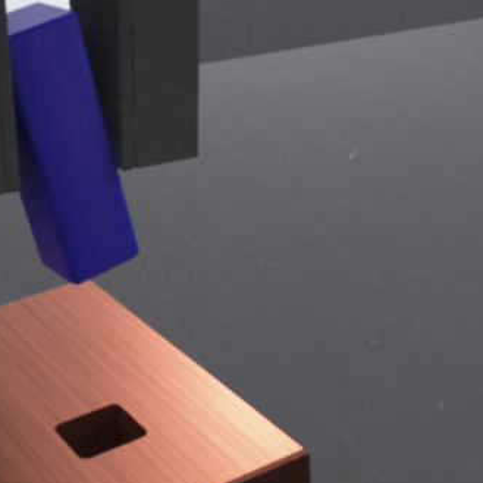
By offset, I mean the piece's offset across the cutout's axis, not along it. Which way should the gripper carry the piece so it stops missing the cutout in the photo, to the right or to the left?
It should carry it to the left.

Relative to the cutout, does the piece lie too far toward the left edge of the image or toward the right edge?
It lies too far toward the right edge.

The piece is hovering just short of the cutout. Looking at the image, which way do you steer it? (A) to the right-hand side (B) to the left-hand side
B

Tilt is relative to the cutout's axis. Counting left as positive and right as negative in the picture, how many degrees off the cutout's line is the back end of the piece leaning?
7°

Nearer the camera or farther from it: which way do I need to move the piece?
Nearer the camera.

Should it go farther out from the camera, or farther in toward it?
Farther in toward the camera, 0.8 mm.

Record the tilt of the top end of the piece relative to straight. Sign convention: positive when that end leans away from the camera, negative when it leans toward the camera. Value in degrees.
-2°
